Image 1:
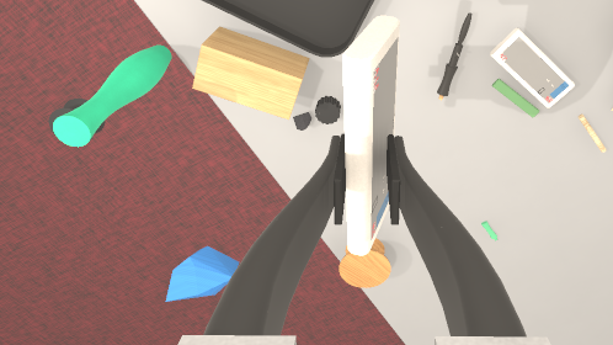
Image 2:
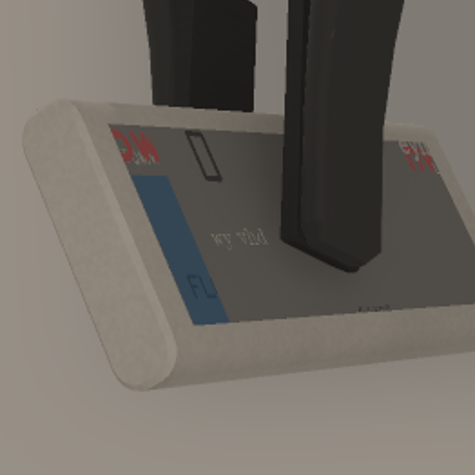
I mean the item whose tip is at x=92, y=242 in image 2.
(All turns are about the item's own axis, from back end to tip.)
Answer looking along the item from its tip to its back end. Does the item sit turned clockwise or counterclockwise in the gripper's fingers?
Counterclockwise
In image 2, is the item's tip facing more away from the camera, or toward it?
Toward
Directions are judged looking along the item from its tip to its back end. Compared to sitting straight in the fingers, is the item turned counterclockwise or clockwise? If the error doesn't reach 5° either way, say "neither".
Counterclockwise
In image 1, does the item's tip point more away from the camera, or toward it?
Away
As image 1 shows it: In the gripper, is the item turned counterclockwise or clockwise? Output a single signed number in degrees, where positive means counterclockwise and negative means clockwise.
-19
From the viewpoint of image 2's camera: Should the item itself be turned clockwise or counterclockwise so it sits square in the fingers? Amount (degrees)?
Clockwise, 19°
